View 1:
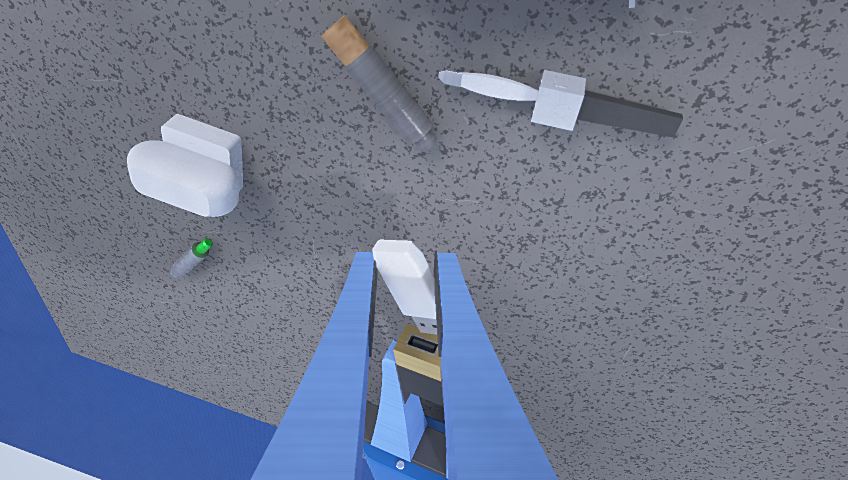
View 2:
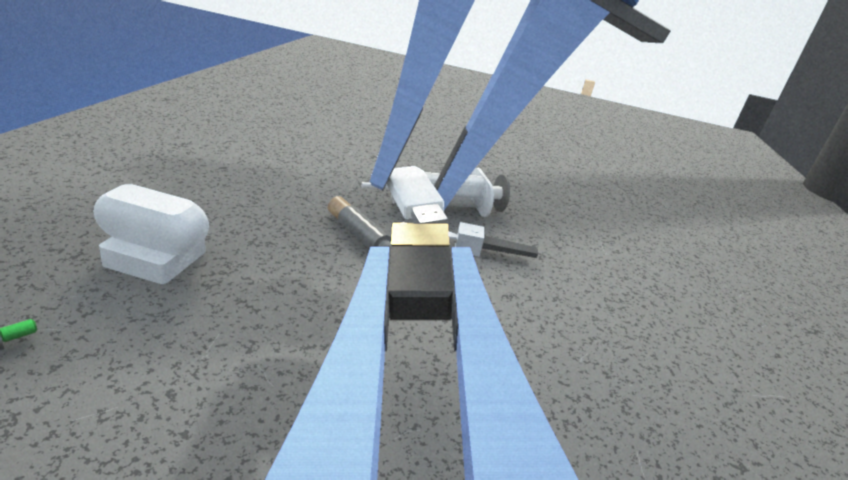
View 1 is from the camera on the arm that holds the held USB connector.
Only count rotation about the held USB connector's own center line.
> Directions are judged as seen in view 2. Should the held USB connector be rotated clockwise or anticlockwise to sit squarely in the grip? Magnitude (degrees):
clockwise, 26 degrees
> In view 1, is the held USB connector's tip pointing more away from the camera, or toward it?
away
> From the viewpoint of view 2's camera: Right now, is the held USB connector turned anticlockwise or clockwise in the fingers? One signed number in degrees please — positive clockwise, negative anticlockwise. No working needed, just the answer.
-26
